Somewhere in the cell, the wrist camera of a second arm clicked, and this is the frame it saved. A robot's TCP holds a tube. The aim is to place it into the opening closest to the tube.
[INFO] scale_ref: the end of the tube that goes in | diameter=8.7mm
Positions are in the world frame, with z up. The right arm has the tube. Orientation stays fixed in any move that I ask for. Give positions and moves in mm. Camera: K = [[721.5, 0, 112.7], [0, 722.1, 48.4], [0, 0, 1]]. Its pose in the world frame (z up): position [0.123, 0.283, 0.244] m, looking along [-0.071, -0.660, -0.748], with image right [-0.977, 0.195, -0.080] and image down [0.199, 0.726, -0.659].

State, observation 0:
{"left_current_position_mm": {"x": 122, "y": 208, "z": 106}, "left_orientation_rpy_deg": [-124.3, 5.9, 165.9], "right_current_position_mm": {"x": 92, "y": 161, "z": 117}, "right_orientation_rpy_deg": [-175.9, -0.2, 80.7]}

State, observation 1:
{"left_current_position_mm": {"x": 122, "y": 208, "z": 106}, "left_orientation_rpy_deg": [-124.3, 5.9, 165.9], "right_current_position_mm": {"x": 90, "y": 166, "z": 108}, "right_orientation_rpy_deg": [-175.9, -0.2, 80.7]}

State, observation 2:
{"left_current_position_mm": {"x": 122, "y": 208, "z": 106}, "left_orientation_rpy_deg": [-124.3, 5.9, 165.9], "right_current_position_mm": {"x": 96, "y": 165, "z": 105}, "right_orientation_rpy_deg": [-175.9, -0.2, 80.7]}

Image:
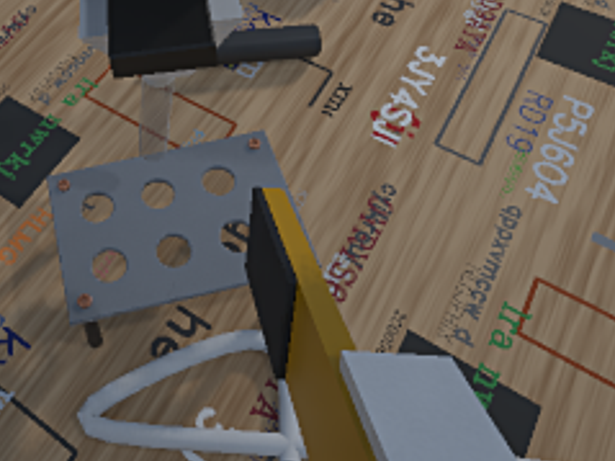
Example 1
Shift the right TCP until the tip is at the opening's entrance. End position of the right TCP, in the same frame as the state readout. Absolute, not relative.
{"x": 95, "y": 165, "z": 80}
